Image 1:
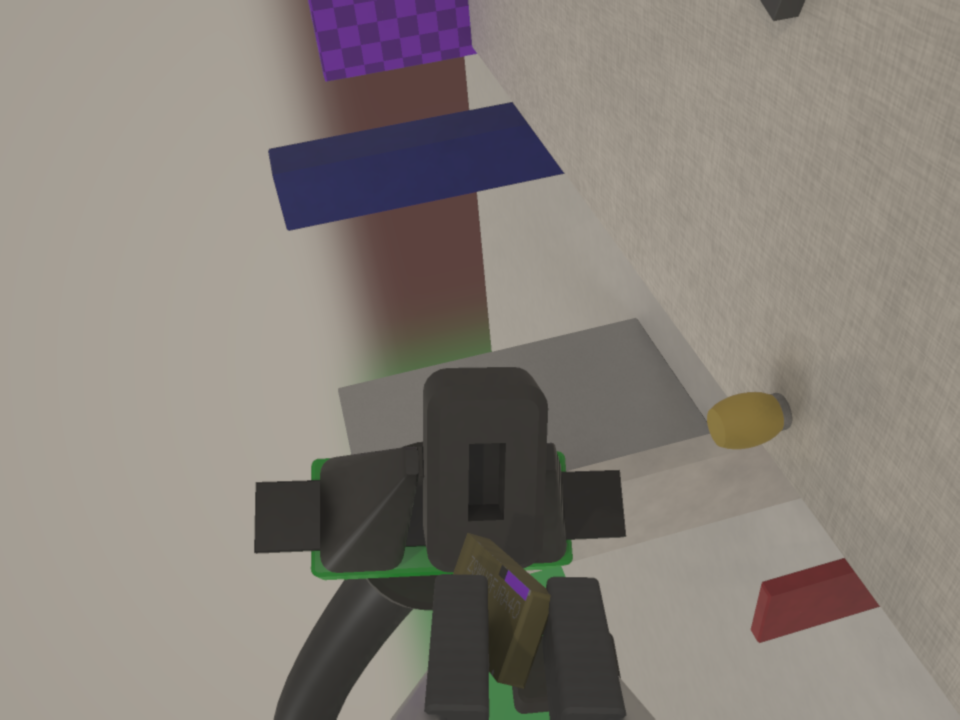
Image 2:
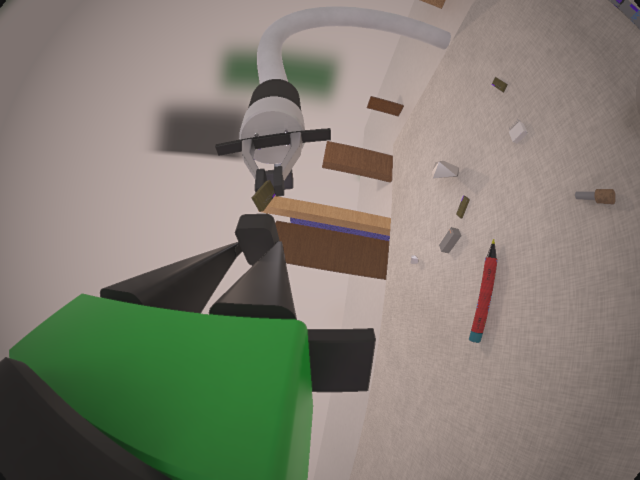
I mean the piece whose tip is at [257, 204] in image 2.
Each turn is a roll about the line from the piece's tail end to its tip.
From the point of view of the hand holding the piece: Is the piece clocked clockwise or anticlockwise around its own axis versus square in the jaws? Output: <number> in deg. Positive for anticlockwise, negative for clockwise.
-19.0
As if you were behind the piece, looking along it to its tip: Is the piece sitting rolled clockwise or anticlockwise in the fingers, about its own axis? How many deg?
19.0° clockwise
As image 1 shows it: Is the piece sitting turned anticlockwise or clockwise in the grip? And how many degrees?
19.0° clockwise
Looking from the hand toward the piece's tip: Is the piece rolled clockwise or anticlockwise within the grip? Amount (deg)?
19.0° clockwise
